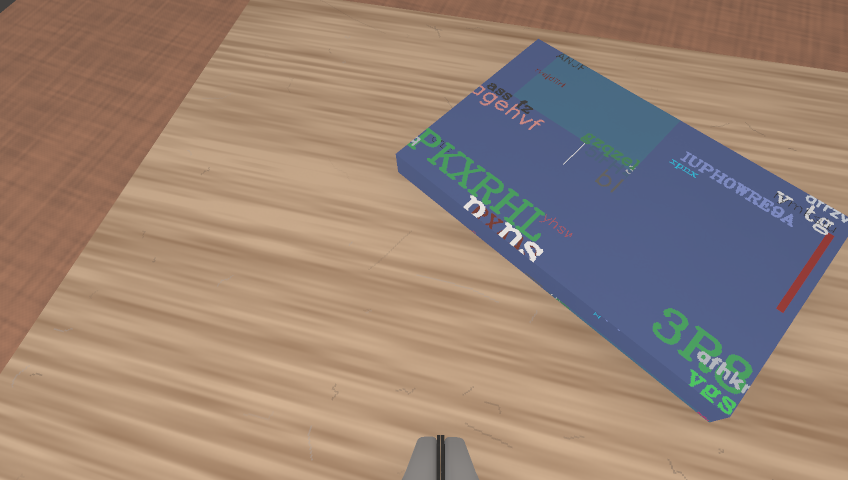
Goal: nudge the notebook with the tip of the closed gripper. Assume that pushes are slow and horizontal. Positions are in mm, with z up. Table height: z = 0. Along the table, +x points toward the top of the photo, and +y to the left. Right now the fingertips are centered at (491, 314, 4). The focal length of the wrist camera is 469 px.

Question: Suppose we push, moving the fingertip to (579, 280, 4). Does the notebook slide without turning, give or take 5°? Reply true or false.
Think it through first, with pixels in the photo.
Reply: The push goes from (440, 446) to (528, 187).
In the photo, it goes mostly up.
The center of mass is at (607, 194).
The push's line passes left of the center of mass.
Pushing up, left of the center of mass, turns it clockwise.
Answer: false
